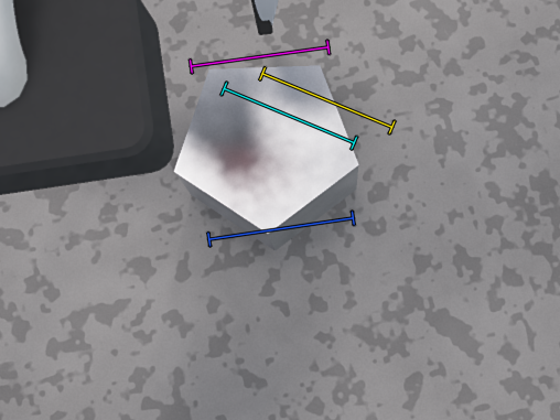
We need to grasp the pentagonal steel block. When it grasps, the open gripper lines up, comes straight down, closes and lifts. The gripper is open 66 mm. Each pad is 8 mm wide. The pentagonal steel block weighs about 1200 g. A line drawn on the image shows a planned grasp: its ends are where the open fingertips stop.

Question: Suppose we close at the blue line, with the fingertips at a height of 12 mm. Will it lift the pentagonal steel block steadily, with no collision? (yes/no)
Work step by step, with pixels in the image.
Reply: Open fingertips: (209, 239) and (353, 218)
Way in: clear.
The fingers overlap it by 26 mm from their tips.
They meet a corner or a slope.
That's too steep for friction to hold.
Answer: no
